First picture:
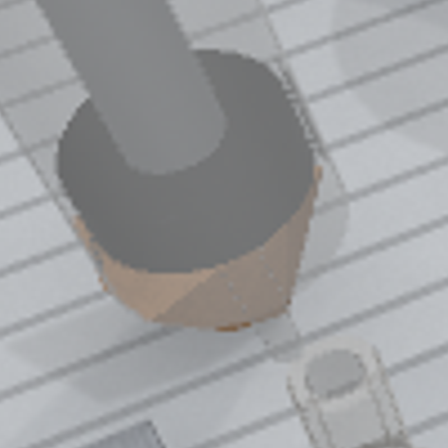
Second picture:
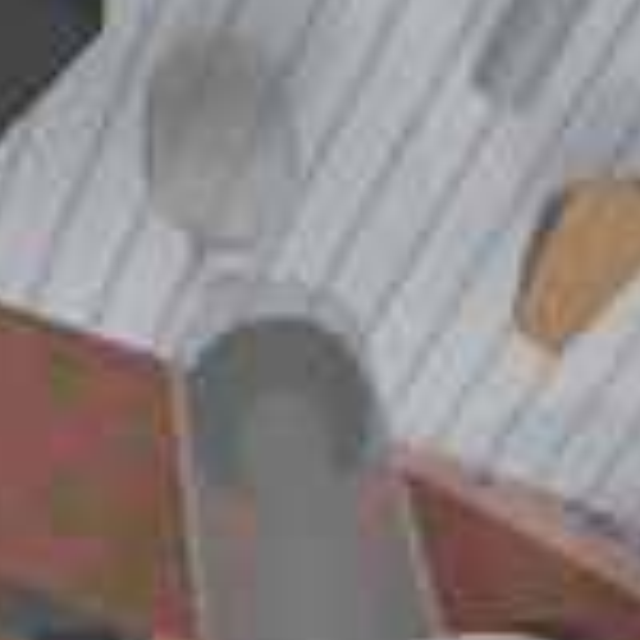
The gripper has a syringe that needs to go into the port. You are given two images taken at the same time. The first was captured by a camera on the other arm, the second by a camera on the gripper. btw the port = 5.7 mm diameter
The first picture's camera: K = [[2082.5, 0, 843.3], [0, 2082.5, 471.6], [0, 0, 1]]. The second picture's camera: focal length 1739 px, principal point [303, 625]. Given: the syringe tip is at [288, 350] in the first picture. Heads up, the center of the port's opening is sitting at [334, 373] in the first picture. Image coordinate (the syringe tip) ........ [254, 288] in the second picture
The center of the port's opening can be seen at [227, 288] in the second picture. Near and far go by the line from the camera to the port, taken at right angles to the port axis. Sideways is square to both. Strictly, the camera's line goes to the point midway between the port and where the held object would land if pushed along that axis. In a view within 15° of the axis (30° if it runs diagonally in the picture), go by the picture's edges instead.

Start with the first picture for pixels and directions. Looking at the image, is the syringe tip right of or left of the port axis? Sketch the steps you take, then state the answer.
Leading end at [288, 350], port at [334, 373]
Gap along the axis ≈ 3.1 mm
Pushed straight in, it lands at [296, 370]
Its miss has a component of 33.9 px left
Scale that way ≈ 10.94 px/mm
Offset = 33.9 / 10.94 = 3.1 mm
So: Left
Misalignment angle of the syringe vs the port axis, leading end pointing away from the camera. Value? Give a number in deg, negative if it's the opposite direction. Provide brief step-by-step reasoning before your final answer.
If it were straight, the syringe would be seen about 42° from end-on
It's seen about 44° from end-on
Its back end leans 44 - 42 = 2° farther from the camera, so its leading end points closer to the camera
So: -2
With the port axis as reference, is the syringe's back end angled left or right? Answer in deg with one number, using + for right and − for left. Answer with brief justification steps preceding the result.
Leading end at [288, 350]
30 mm back along its center line: [166, 119]
If it were straight, that would be at [192, 119]
The difference has a component of 24.8 px left
At about 12.75 px/mm, that's 24.8 / 12.75 = 1.9 mm
Its back end leans asin(1.9 / 30) = 4° that way, so its leading end points right
So: -4
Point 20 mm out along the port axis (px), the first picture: [278, 230]
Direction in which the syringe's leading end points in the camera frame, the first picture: [0.11, 0.57, 0.81]
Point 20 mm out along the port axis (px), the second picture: [232, 388]
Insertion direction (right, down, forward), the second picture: [-0.06, -0.69, 0.72]
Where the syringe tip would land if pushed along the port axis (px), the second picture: [253, 274]
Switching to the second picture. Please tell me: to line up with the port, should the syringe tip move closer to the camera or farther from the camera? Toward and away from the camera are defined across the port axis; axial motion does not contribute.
Farther
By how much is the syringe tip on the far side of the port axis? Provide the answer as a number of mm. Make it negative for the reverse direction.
-1.8
